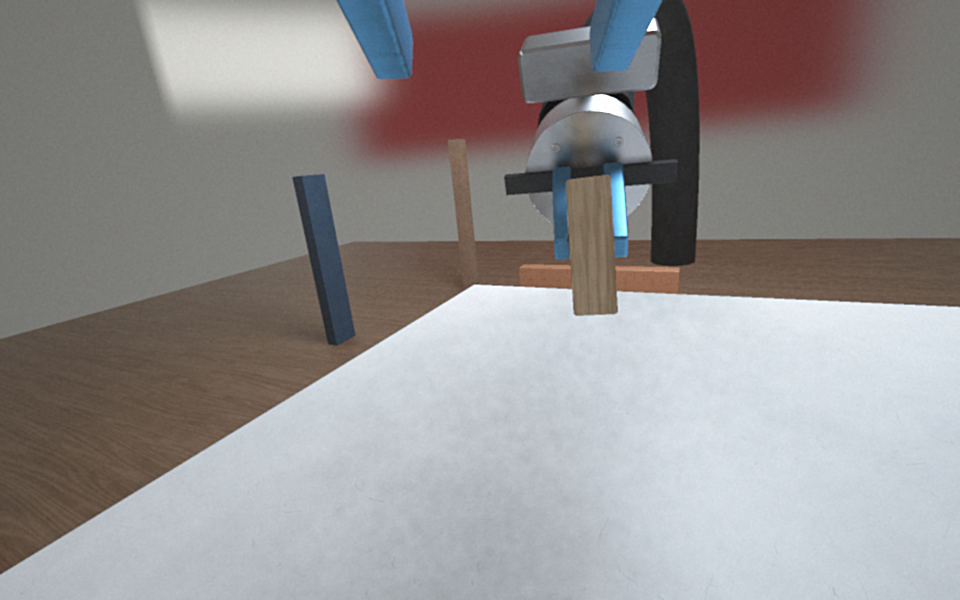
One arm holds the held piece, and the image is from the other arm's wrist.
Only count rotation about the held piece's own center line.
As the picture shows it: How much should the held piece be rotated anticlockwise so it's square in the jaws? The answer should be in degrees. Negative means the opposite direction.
-2

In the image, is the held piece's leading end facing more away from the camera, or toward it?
Toward

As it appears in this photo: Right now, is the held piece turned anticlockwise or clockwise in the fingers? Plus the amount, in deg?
Anticlockwise, 2 deg

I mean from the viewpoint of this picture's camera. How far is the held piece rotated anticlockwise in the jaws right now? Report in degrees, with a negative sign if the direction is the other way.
2

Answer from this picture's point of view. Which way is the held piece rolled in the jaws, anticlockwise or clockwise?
Anticlockwise
